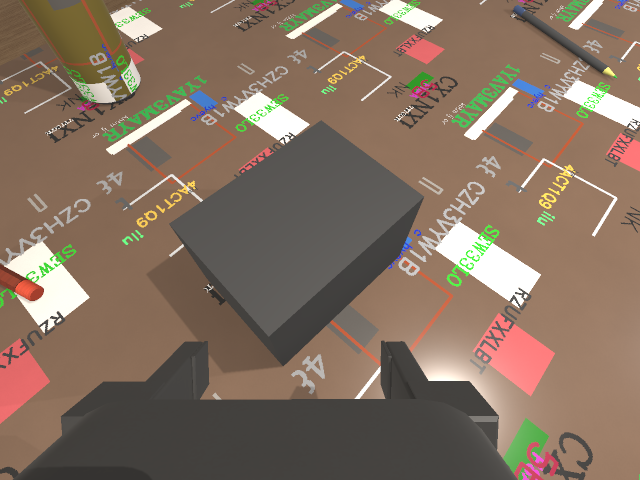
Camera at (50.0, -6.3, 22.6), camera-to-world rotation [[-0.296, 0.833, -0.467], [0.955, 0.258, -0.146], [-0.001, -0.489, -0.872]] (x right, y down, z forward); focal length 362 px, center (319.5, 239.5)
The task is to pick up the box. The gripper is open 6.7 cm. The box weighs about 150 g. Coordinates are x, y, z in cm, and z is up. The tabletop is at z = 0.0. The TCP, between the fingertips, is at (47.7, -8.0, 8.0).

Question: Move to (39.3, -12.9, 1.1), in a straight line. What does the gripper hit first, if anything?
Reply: The box

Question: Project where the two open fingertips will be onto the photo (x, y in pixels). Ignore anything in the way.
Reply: (224, 238) and (322, 238)

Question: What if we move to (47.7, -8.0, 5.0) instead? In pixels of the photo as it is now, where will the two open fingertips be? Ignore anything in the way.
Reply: (226, 374) and (371, 374)

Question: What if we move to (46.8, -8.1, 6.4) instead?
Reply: (225, 349) and (377, 349)

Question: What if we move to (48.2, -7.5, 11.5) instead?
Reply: (187, 360) and (413, 360)

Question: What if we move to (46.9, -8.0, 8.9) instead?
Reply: (211, 335) and (388, 335)

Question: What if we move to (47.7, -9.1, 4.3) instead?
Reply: (208, 369) and (347, 369)

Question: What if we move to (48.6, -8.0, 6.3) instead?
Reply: (210, 391) and (370, 390)

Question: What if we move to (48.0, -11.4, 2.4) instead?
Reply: (175, 369) and (301, 369)

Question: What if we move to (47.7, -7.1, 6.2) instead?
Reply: (239, 377) and (395, 376)
